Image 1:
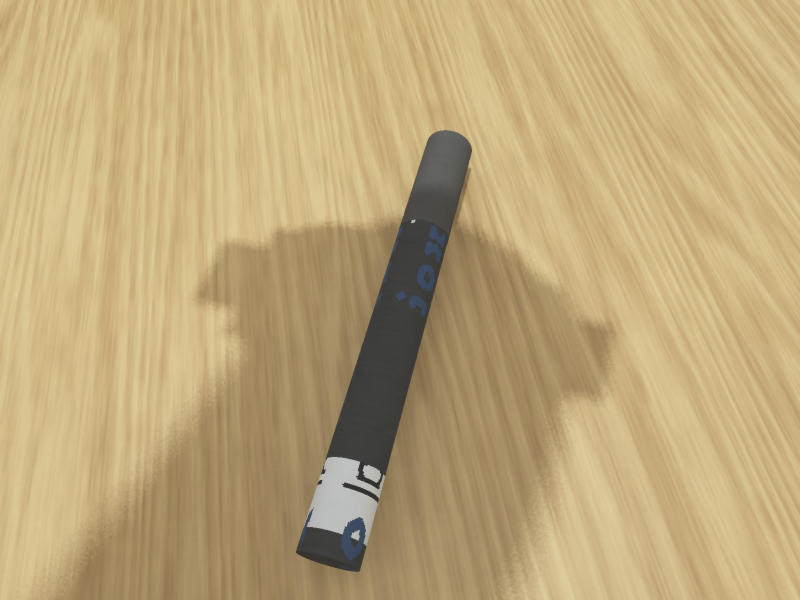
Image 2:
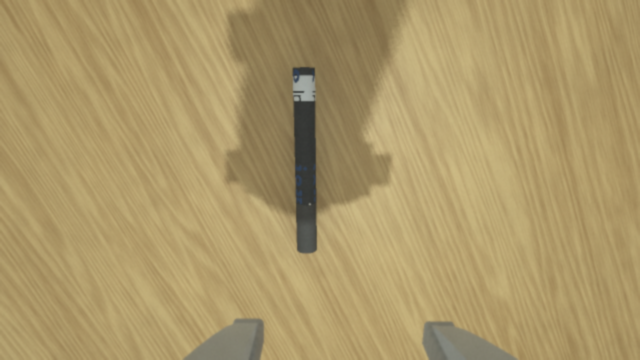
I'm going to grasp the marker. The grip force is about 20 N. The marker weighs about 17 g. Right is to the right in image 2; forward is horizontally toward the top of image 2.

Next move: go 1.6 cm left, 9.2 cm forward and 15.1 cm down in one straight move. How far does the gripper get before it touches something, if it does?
All the way
